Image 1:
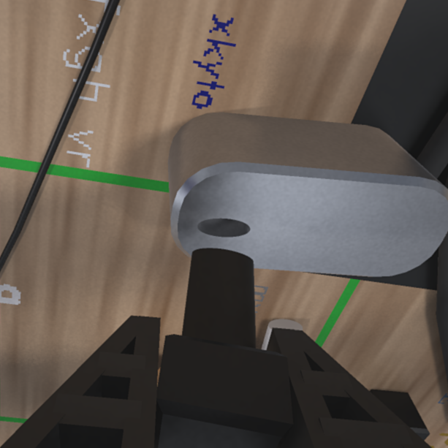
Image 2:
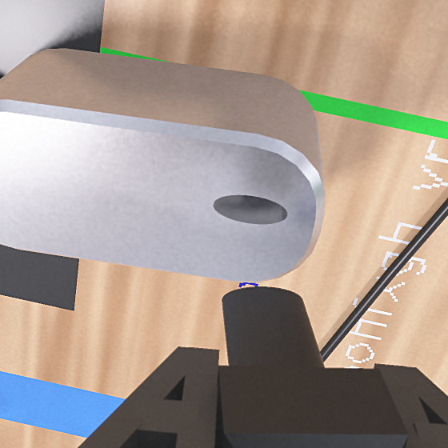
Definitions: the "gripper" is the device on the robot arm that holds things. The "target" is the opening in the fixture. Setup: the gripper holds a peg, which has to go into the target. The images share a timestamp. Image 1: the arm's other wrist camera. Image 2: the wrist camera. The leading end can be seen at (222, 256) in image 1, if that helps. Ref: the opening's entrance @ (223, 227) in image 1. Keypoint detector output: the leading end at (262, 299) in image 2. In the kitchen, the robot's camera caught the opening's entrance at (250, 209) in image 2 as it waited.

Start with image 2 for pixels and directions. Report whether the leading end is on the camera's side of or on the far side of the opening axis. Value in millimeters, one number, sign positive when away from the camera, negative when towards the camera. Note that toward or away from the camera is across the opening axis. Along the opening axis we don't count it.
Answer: 4.5
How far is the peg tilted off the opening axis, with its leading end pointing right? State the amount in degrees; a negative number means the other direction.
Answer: -9
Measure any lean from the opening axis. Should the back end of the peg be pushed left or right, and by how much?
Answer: Left, 9°
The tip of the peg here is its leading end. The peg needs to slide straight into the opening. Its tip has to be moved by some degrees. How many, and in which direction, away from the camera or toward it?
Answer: 7 degrees, toward the camera.
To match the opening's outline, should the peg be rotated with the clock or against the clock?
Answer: with
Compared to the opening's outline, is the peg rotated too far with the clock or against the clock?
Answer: against
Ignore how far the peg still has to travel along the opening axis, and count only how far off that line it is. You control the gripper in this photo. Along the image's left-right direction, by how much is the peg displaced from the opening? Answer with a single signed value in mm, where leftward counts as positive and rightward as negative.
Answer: -2.5 mm
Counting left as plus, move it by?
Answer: 2.5 mm
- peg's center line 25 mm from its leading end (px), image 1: (215, 413)
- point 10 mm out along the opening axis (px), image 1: (231, 262)
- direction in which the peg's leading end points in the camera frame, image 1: [0.15, -0.59, 0.79]
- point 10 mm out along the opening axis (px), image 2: (245, 252)
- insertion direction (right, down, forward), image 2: [0.11, -0.44, 0.89]
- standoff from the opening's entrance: 13.3 mm
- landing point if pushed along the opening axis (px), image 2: (265, 237)
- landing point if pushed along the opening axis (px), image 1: (213, 209)
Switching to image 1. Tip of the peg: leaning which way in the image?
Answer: Right
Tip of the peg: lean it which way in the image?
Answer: Left
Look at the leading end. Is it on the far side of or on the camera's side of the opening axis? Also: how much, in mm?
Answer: camera's side, 5.0 mm
